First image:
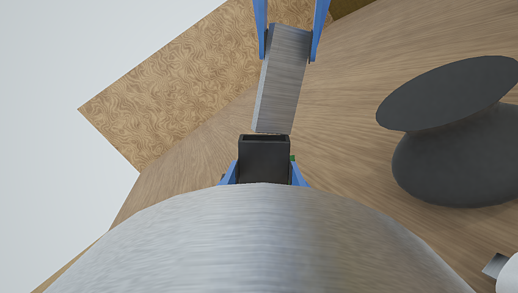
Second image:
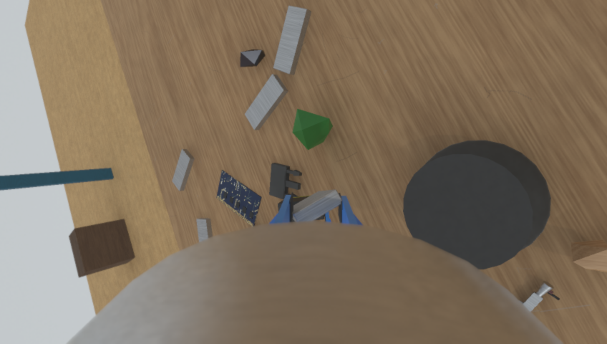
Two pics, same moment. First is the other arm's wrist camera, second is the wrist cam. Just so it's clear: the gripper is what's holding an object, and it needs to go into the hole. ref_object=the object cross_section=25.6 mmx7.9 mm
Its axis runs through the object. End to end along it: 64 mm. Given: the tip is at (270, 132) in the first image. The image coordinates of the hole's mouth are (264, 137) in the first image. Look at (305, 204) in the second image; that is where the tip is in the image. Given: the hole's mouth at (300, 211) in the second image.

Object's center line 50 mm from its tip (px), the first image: (286, 53)
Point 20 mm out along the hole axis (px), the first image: (264, 107)
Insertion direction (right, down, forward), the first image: [-0.01, 0.93, 0.37]
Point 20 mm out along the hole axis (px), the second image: (298, 215)
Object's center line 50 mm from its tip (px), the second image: (314, 207)
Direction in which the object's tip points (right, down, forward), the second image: [-0.10, 0.08, 0.99]
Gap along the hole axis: 2.4 mm
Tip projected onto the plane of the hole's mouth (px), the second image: (305, 204)
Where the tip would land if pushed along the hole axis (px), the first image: (270, 135)

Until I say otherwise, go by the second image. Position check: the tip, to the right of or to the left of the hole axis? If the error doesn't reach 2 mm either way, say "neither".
Right

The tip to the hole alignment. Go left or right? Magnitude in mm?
Left, 3.6 mm

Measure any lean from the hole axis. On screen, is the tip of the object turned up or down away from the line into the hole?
down

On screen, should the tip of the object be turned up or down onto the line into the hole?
up

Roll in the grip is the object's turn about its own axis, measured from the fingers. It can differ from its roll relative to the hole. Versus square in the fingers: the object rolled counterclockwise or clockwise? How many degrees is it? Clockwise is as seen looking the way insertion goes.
Counterclockwise, 30°

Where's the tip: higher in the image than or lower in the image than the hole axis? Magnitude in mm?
Higher, 5.0 mm

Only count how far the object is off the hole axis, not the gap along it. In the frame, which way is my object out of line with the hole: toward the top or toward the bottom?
top

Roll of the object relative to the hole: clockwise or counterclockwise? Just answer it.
Counterclockwise

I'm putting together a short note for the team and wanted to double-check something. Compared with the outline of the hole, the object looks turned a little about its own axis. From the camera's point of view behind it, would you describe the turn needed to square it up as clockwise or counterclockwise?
Clockwise
